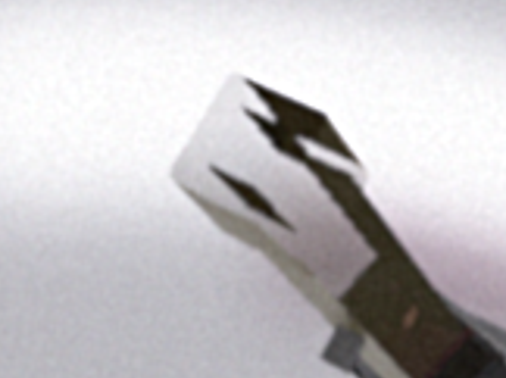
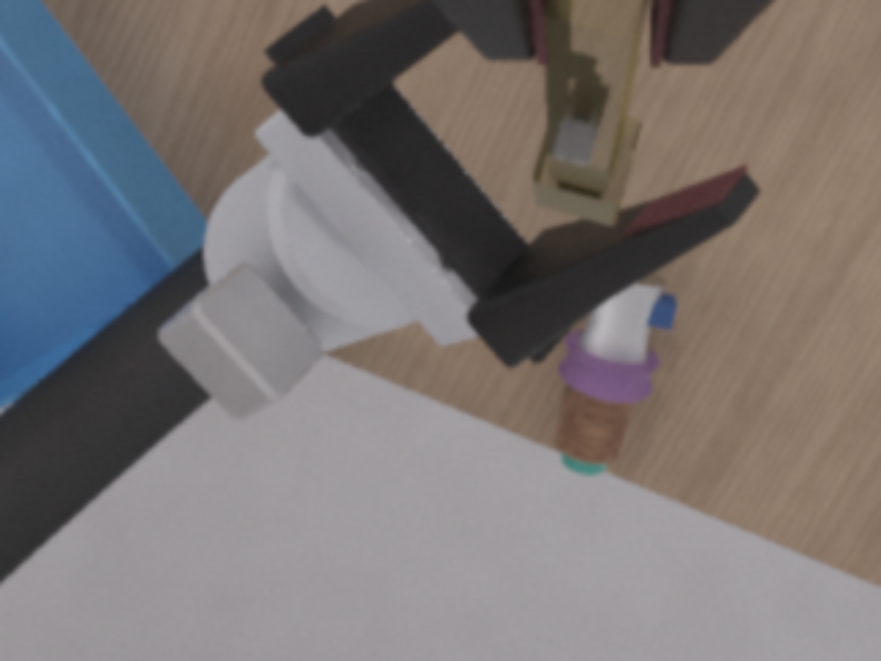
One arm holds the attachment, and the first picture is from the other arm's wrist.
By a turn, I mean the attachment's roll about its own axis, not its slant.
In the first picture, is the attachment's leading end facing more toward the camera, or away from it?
toward

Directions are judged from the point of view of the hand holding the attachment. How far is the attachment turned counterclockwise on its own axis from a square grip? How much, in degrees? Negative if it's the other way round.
-14

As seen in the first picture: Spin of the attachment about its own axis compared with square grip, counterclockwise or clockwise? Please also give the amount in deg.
counterclockwise, 14°

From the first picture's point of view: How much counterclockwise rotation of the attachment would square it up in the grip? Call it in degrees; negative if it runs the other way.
-14
